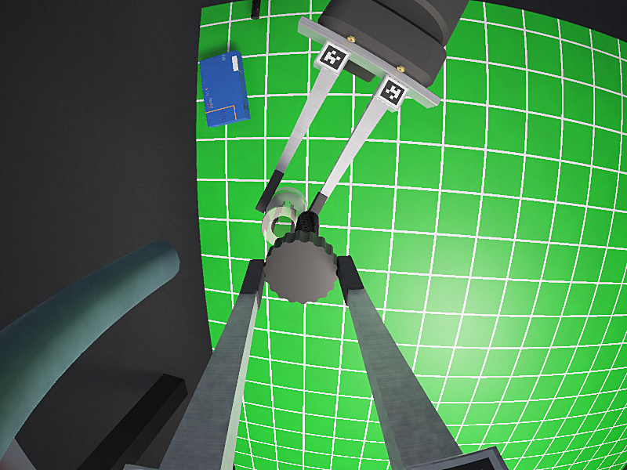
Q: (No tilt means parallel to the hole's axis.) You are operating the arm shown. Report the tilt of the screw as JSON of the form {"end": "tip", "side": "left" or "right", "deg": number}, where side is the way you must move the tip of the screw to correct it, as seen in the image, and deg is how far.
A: {"end": "tip", "side": "left", "deg": 4}
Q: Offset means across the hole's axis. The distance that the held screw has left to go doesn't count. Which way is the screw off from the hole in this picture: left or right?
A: right
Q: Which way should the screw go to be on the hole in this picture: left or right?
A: left
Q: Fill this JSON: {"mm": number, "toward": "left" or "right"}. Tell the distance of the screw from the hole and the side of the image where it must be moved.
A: {"mm": 13, "toward": "left"}
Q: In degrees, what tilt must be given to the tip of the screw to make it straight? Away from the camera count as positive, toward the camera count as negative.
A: +5°
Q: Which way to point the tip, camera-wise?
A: Away from the camera.
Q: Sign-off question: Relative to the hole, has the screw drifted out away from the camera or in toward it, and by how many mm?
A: In toward the camera, 5 mm
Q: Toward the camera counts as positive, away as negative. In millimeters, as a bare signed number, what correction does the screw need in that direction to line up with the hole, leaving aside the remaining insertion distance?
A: -5
